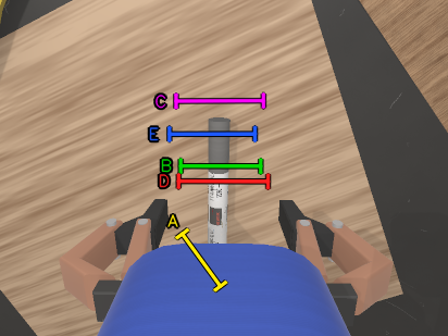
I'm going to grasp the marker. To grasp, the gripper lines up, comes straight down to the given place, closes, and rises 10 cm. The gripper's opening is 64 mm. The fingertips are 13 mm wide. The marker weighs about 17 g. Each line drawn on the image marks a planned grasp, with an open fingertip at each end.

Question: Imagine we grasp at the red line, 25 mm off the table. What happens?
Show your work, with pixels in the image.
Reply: Open fingertips: [178, 181] and [268, 181]
Way in: clear.
Between the pads: nothing. They close 9 mm short of it.
Answer: The fingers miss it, and close on air.
